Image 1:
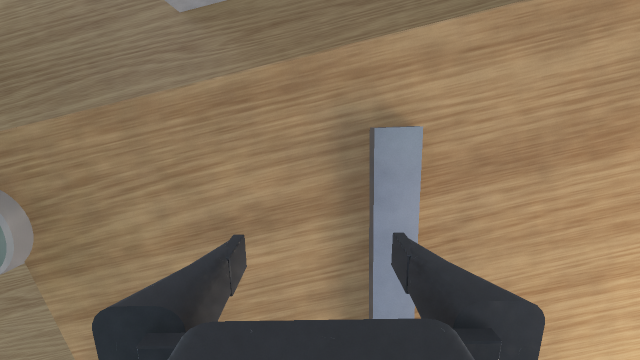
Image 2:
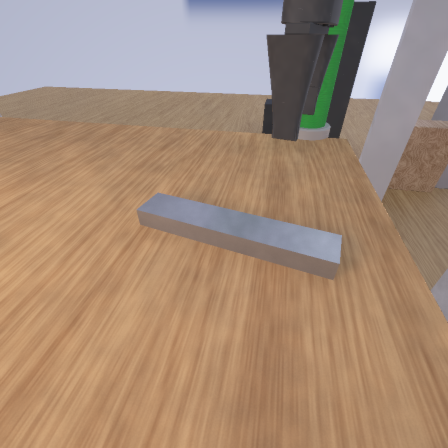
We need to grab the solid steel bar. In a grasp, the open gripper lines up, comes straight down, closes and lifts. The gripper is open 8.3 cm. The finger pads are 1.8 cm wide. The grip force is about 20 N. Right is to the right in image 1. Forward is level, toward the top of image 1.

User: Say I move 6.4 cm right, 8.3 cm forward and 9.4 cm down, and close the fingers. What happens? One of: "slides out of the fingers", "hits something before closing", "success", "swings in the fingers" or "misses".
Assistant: misses
